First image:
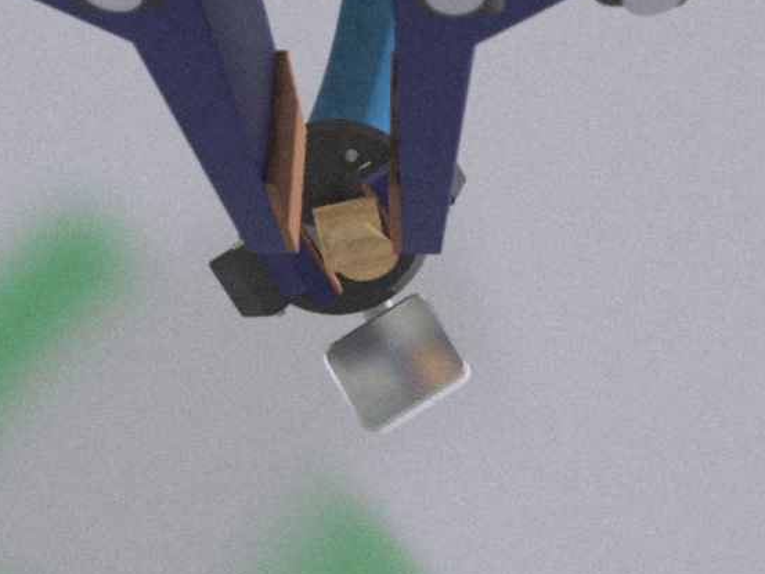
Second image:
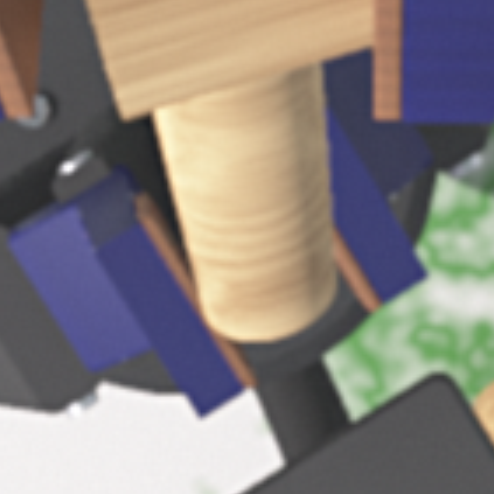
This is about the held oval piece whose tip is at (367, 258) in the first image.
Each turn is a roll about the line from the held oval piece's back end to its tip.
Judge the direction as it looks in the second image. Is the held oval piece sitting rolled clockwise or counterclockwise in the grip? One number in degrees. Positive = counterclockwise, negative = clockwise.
19
